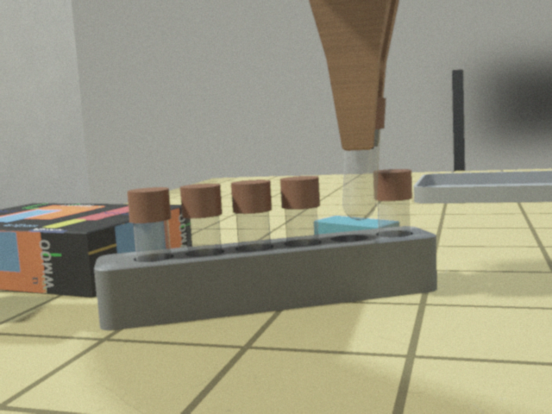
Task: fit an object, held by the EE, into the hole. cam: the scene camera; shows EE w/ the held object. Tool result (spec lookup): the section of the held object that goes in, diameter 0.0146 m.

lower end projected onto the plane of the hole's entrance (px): (359, 244)
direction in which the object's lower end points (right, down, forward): [-0.03, 0.99, 0.16]
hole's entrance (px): (349, 238)
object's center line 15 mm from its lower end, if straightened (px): (356, 185)
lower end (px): (358, 219)

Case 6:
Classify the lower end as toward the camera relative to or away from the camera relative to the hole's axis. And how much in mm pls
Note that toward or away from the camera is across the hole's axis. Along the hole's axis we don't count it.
Unclear from this view: probably between 16.0 mm toward and 6.0 mm toward. I'd look again from closer, or from another side.
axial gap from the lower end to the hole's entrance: 10.7 mm
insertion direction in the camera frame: [0.06, 0.99, 0.13]

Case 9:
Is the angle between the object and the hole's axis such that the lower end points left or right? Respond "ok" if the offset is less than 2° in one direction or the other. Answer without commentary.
left

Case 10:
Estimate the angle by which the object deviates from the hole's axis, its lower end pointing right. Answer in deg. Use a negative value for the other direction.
-5.3
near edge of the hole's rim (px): (349, 242)

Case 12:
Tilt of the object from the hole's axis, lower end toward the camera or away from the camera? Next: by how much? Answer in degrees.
1.2° away
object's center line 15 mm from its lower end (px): (360, 185)
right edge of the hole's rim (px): (368, 237)
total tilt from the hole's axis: 5.5°
